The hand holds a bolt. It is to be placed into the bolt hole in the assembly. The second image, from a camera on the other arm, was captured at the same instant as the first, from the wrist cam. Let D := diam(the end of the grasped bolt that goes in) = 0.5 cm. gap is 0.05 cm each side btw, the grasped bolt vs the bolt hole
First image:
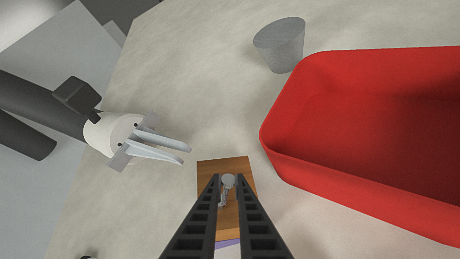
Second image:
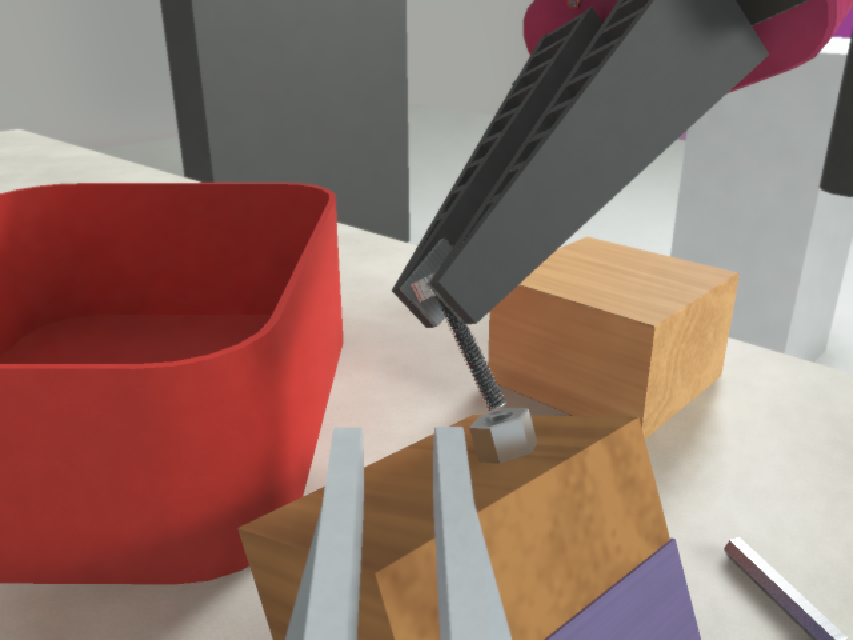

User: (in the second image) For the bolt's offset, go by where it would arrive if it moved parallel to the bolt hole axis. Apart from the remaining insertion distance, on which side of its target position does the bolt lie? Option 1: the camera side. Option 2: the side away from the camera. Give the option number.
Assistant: 2

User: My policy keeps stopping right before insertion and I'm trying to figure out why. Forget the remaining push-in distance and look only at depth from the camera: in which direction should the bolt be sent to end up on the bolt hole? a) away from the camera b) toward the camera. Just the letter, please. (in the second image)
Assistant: b

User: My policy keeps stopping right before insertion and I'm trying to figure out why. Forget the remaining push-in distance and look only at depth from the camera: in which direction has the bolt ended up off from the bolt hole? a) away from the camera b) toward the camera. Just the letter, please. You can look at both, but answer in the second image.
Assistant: a

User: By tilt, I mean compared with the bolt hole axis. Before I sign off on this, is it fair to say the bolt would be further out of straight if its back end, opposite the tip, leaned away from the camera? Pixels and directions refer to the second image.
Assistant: Yes

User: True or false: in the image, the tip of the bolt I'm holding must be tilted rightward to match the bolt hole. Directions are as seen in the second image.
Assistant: False
